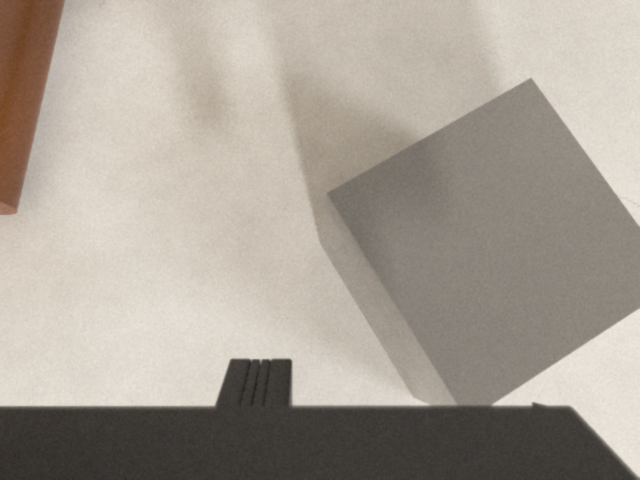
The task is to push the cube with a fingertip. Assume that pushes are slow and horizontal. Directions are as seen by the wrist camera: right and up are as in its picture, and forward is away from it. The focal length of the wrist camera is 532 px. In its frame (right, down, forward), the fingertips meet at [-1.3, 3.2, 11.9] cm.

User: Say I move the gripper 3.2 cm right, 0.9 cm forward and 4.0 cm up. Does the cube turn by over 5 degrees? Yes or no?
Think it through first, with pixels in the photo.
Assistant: The push goes from [261, 383] to [396, 208].
In the photo, it goes mostly up.
The center of mass is at [464, 259]. Projected to the push's height, it's at [486, 245].
The push's line passes left of the center of mass.
Pushing up, left of the center of mass, turns it clockwise.
Answer: Yes
